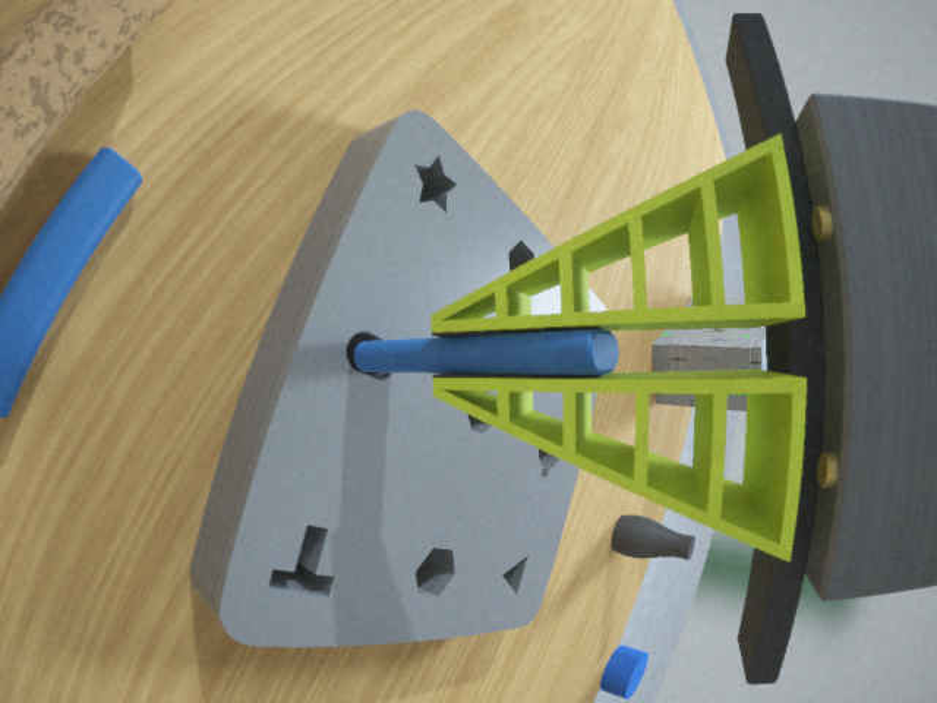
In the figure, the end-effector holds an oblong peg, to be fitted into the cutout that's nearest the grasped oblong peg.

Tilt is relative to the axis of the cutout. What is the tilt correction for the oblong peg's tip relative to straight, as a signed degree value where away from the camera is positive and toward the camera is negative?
+2.0°
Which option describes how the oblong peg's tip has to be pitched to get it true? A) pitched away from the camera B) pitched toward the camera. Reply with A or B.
A
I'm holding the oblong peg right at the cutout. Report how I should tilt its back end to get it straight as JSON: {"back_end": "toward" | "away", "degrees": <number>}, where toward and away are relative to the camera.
{"back_end": "toward", "degrees": 2.0}
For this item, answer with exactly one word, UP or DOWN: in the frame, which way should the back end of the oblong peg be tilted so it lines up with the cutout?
DOWN
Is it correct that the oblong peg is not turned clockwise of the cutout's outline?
Yes
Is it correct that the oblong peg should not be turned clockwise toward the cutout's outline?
No
